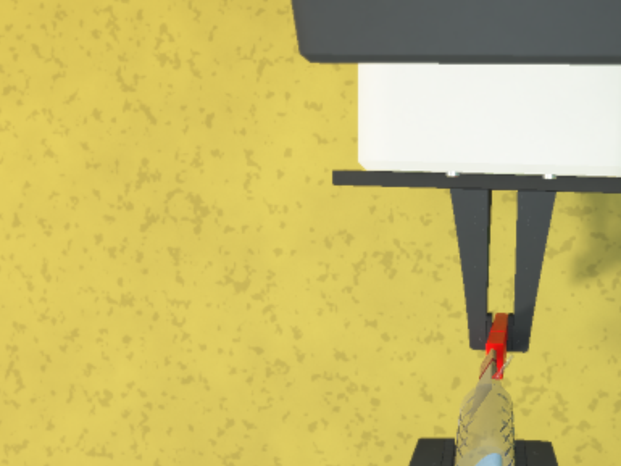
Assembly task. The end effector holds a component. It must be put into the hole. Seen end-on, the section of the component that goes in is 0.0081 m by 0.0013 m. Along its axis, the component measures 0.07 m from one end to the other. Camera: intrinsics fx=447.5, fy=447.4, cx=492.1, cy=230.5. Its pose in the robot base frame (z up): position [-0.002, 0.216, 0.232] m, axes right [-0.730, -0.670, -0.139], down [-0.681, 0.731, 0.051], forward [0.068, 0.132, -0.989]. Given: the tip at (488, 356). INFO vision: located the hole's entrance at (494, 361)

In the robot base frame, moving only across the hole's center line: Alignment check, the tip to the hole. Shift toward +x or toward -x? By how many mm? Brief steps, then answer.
Move to the right ≈ 2.7 mm, along [-0.88, -0.48, -0.06]
Move further from the camera ≈ 1.5 mm, along [-0.48, 0.88, 0.01]
x: 2.7 × -0.88 + 1.5 × -0.48 = -3.1 mm
So: -x, 3.1 mm
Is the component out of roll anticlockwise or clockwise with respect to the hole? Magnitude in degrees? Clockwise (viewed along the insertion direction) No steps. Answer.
Clockwise, 31°
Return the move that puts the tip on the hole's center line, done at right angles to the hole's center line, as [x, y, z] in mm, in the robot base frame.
[-3.1, 0.0, -0.1]
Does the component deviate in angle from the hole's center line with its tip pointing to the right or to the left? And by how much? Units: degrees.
Left, 6°
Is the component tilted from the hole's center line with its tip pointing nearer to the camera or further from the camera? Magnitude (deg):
Nearer, 6°
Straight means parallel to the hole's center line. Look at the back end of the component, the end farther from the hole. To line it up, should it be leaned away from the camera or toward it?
Toward it
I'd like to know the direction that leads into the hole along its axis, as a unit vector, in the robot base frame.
[0.05, 0.03, -1.00]
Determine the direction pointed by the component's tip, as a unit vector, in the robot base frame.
[0.19, -0.01, -0.98]
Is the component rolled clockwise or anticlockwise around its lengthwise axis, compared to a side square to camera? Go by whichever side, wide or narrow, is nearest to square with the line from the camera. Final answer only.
Clockwise
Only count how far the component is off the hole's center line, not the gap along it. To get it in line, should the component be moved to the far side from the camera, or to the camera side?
To the far side from the camera, 1.5 mm.
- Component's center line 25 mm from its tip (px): (486, 394)
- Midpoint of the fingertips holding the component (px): (484, 446)
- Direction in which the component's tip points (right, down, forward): [0.01, -0.18, 0.98]
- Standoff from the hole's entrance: 0.4 mm
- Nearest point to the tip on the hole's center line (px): (494, 362)
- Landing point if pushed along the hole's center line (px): (488, 355)
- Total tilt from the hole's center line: 9°
